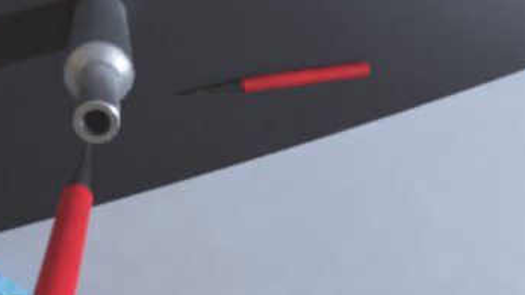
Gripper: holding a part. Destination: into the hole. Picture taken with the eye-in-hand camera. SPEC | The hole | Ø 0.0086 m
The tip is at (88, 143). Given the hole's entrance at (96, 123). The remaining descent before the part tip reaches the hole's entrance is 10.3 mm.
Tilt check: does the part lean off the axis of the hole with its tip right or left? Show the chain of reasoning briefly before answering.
Tip at (88, 143)
50 mm back along its center line: (64, 251)
If it were straight, that would be at (76, 272)
The difference has a component of 13.8 px left
At about 5.4 px/mm, that's 13.8 / 5.4 = 2.6 mm
Its back end leans asin(2.6 / 50) = 3° that way, so its tip points right
Answer: Right
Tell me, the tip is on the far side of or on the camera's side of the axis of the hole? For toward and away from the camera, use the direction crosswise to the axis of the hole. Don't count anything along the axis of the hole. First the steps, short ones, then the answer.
Tip at (88, 143), hole at (96, 123)
Gap along the axis ≈ 10.3 mm
Pushed straight in, it lands at (89, 125)
Its miss has a component of 3.3 px away from the camera
Scale that way ≈ 3.17 px/mm
Offset = 3.3 / 3.17 = 1.0 mm
Answer: Far side
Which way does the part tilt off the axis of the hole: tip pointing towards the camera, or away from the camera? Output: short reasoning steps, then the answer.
If it were straight, the part would be seen about 29° from end-on
It's seen about 24° from end-on
Its back end leans 29 - 24 = 5° towards the camera, so its tip points away from the camera
Answer: Away
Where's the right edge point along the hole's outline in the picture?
(111, 124)
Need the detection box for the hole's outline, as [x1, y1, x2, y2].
[81, 109, 111, 136]
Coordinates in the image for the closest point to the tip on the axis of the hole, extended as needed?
(95, 140)
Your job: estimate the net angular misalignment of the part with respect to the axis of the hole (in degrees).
6
